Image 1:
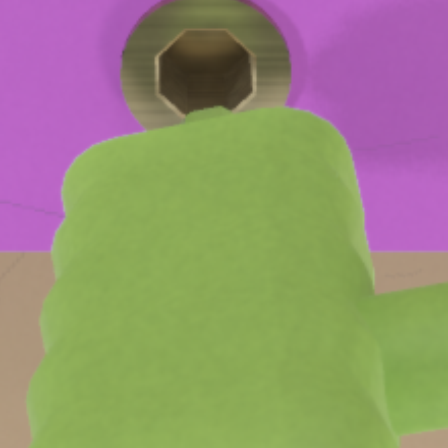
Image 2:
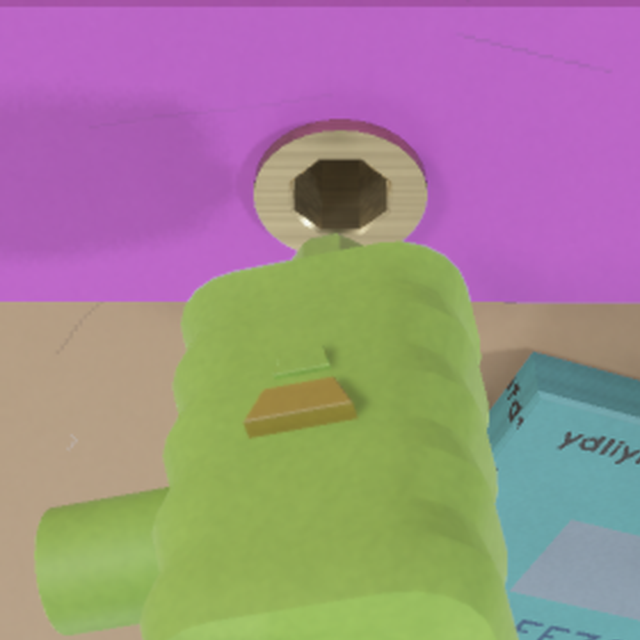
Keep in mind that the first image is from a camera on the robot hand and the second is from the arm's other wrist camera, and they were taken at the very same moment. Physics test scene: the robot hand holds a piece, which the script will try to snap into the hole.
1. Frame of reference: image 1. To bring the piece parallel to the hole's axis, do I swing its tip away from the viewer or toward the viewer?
away
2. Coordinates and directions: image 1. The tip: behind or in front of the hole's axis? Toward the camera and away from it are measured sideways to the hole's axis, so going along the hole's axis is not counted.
behind
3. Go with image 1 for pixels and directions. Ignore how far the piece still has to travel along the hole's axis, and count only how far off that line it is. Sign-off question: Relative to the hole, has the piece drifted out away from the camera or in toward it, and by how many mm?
Out away from the camera, 1.5 mm
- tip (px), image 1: (214, 137)
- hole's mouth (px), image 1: (205, 76)
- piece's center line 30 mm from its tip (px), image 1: (214, 392)
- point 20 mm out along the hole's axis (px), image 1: (206, 176)
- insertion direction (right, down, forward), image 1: [0.00, -0.40, 0.92]
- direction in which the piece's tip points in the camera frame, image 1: [0.01, -0.52, 0.85]
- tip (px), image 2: (332, 263)
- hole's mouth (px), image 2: (340, 197)
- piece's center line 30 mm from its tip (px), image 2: (332, 522)
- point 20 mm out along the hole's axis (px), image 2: (340, 361)
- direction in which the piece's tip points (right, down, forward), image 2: [-0.01, -0.59, 0.81]
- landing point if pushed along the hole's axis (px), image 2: (332, 185)
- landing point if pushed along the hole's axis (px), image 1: (213, 90)
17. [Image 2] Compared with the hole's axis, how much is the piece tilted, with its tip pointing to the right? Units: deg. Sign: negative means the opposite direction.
0
